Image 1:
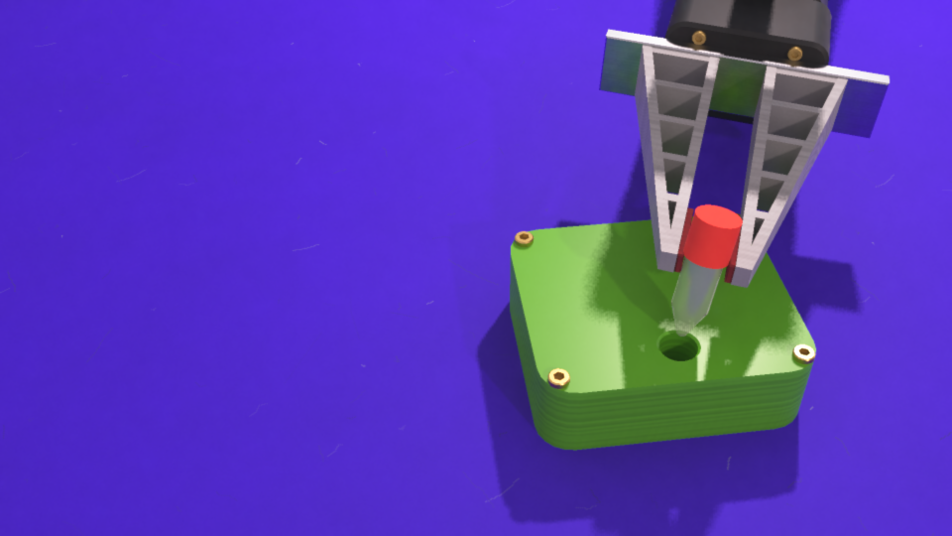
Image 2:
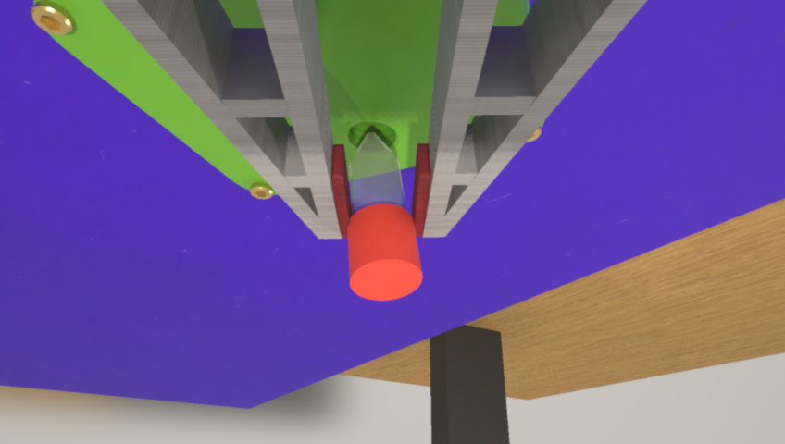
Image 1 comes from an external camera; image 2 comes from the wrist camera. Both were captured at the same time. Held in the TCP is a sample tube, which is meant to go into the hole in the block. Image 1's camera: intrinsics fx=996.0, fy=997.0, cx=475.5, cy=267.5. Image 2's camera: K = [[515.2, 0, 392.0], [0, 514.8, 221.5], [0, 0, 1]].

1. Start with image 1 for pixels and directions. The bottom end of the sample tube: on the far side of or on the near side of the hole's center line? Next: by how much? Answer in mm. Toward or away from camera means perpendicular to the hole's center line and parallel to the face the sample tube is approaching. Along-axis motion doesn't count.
far side, 3.2 mm
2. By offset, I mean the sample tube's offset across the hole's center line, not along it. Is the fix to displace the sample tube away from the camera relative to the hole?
No
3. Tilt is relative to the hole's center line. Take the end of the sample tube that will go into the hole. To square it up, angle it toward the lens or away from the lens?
Away from the lens
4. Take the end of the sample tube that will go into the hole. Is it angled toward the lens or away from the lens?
Toward the lens
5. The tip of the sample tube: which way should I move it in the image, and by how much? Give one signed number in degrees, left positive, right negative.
-6°
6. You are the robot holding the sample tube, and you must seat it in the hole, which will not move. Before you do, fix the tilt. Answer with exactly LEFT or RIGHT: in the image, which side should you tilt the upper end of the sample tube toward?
LEFT
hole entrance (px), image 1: [678, 345]
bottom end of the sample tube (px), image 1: [681, 333]
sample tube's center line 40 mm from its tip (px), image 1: [718, 218]
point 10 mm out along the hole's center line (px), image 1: [682, 321]
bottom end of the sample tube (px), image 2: [371, 137]
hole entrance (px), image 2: [371, 139]
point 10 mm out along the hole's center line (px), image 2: [370, 173]
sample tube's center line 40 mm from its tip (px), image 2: [386, 277]
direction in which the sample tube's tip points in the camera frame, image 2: [-0.10, -0.76, 0.64]
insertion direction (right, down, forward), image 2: [0.02, -0.88, 0.47]
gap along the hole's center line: 1.8 mm
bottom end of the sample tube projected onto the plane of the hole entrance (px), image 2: [371, 130]
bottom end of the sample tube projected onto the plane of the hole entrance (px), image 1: [680, 338]
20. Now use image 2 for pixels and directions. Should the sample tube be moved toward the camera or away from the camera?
away from the camera
